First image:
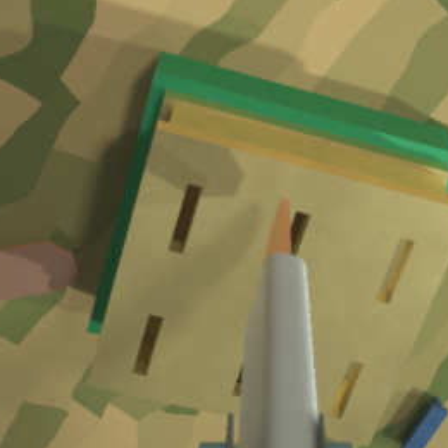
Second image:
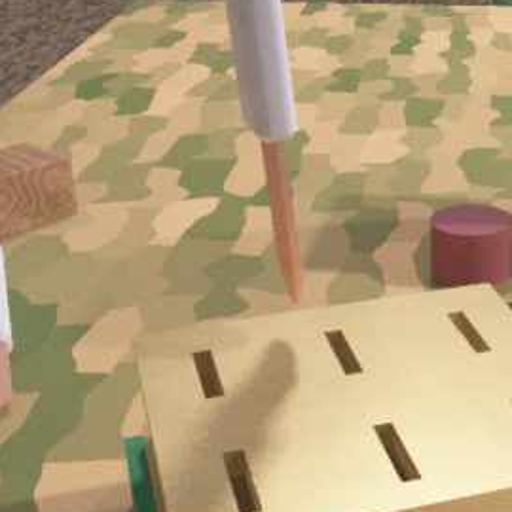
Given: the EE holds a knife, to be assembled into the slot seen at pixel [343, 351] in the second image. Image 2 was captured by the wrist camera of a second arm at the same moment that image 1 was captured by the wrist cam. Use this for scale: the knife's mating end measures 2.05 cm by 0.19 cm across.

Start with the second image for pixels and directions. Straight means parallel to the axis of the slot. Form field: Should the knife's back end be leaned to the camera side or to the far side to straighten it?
The back end should be leaned 4° to the camera side.
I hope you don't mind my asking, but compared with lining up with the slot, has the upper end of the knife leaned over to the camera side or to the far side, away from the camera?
Far side
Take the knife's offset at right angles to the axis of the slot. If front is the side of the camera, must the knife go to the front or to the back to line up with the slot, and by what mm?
To the front, 10 mm.
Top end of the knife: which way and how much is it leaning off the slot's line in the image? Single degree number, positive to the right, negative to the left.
-4°
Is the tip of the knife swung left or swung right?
It's swung right.
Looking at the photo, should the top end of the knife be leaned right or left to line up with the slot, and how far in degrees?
Right, 4°
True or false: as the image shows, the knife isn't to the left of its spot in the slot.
False
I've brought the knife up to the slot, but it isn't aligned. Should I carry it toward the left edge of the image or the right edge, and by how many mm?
The right edge, 11 mm
